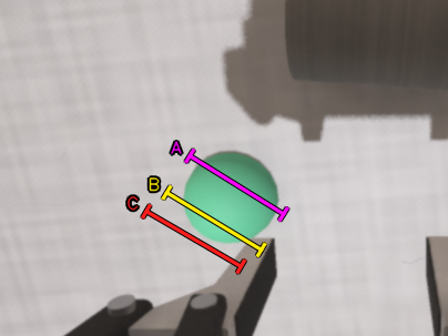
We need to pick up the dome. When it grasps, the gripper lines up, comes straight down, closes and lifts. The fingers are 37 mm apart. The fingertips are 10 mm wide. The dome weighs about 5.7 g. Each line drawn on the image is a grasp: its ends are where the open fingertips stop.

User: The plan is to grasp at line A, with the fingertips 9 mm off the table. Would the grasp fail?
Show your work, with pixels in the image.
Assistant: Open fingertips: (189, 155) and (283, 214)
Way in: clear.
The fingers overlap it by 7 mm from their tips.
They meet a corner or a slope.
That's too steep for friction to hold.
Answer: Yes
